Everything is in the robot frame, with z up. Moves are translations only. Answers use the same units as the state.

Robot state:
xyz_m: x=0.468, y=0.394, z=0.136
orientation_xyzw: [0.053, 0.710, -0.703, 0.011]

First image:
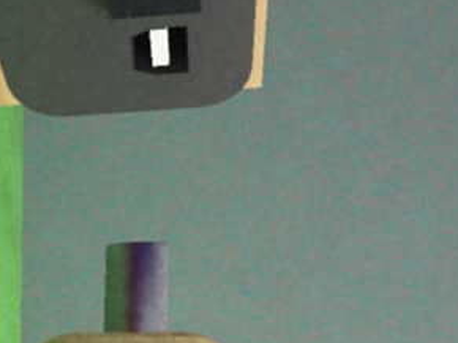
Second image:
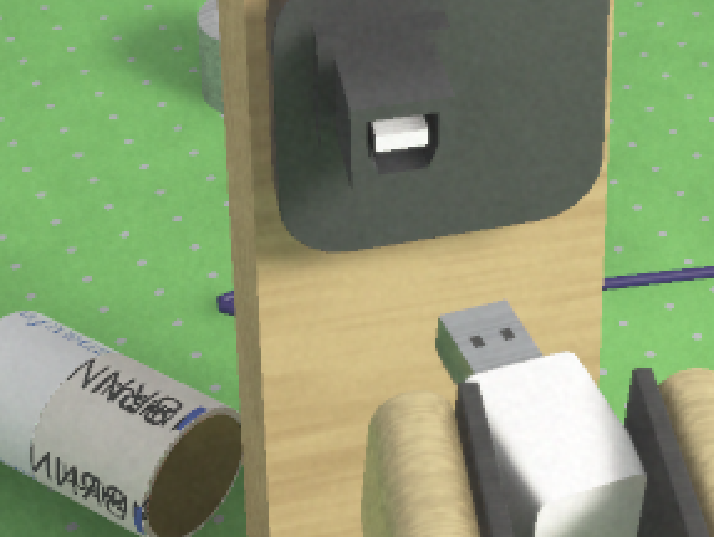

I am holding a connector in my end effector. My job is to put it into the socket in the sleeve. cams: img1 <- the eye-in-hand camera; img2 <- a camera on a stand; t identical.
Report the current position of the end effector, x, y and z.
x=0.468, y=0.394, z=0.136
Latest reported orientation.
[0.053, 0.710, -0.703, 0.011]
